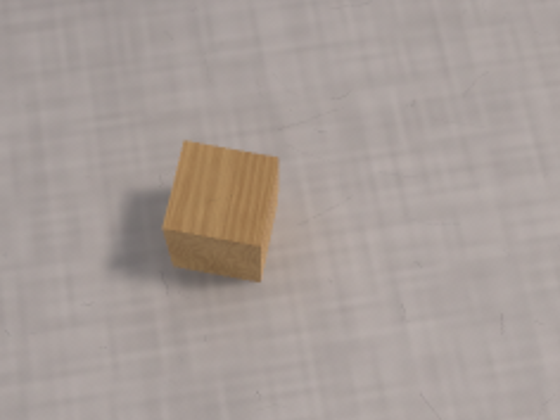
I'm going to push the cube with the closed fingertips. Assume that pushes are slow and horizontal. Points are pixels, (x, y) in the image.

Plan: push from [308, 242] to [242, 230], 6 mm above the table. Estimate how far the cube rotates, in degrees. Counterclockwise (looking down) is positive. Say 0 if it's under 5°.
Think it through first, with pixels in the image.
In the image, it goes mostly left.
The center of mass is at [223, 214]. Projected to the push's height, it's at [225, 227].
The push's line passes through the center of mass.
Pushing left, through the center of mass, slides it with almost no turn.
Answer: 0
